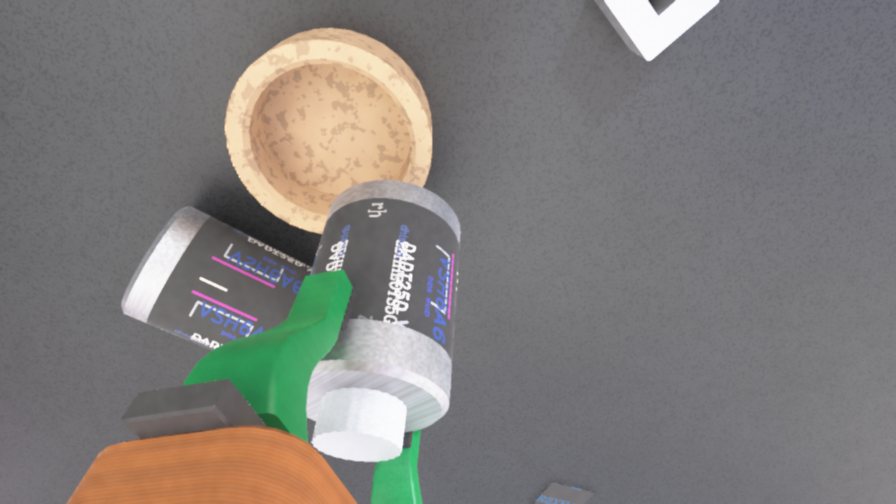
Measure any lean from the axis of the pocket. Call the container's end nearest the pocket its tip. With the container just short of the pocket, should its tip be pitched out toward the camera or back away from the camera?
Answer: Back away from the camera
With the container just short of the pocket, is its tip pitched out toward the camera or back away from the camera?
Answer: Out toward the camera
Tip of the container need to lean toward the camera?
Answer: No
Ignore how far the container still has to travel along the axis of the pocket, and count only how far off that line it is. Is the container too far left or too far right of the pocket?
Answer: right
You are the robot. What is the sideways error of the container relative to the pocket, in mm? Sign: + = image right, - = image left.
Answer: +30 mm
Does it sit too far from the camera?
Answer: Yes.
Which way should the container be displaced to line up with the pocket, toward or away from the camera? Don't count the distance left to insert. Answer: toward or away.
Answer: toward
